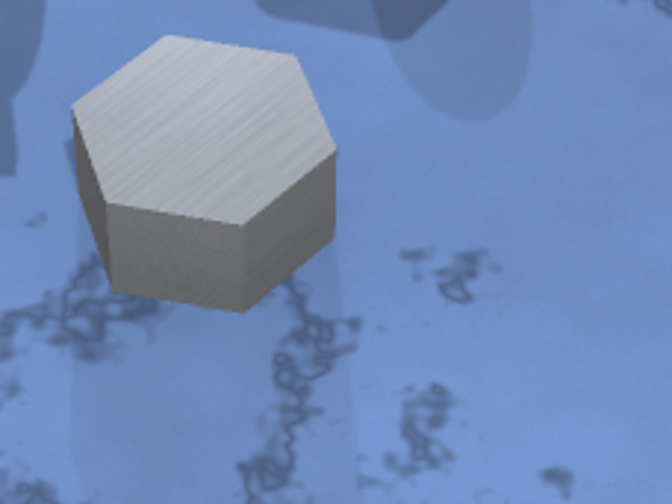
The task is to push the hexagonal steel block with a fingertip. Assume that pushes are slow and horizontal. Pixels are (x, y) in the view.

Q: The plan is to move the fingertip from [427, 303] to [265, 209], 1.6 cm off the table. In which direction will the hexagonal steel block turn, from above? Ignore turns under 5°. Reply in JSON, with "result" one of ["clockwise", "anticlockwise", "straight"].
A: {"result": "straight"}
